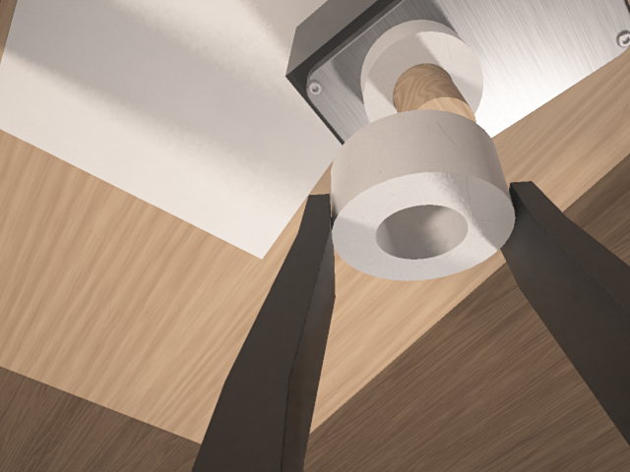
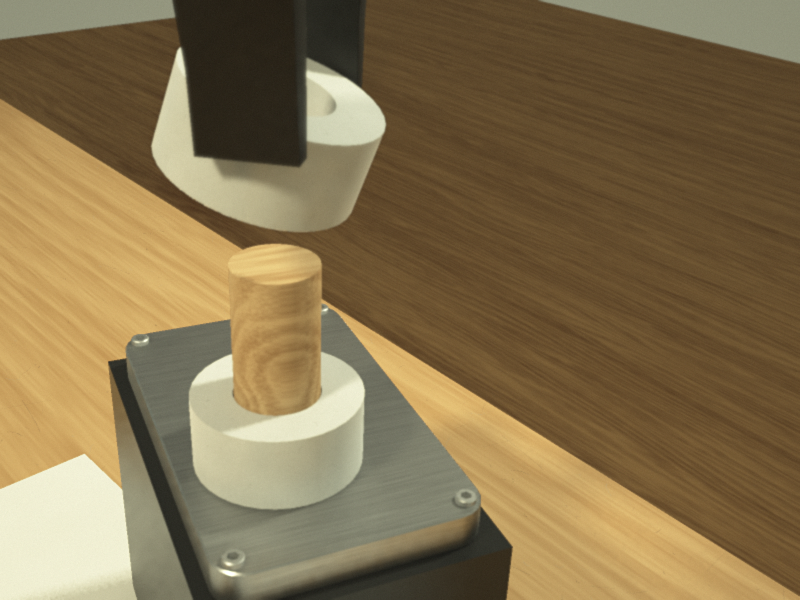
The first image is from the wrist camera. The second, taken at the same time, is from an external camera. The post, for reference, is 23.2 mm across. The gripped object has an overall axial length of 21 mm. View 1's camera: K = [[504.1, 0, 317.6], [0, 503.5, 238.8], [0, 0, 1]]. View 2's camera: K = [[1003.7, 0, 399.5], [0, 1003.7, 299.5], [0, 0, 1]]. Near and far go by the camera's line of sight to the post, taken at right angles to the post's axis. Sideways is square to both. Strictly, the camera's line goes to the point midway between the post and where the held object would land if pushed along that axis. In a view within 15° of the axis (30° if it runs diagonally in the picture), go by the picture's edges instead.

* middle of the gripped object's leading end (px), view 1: [412, 173]
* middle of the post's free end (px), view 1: [441, 131]
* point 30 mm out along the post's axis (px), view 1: [461, 173]
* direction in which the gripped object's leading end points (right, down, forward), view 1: [0.00, -0.81, 0.59]
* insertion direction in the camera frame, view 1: [0.01, -0.57, 0.82]
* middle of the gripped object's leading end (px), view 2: [255, 173]
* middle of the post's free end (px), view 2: [274, 263]
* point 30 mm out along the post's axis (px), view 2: [272, 148]
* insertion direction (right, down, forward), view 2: [-0.04, 0.88, 0.47]
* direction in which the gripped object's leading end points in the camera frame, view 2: [-0.36, 0.79, 0.50]
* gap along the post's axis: 28.8 mm
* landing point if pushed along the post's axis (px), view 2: [258, 287]
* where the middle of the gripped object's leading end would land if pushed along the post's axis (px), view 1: [400, 134]
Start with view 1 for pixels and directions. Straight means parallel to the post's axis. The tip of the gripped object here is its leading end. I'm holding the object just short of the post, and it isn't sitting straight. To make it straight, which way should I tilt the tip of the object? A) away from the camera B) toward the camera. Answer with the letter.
A
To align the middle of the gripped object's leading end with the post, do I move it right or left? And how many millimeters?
right, 12.5 mm
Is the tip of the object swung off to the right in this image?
Yes.
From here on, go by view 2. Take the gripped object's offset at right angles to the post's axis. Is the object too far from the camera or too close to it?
Too close to the camera, by 12.8 mm.
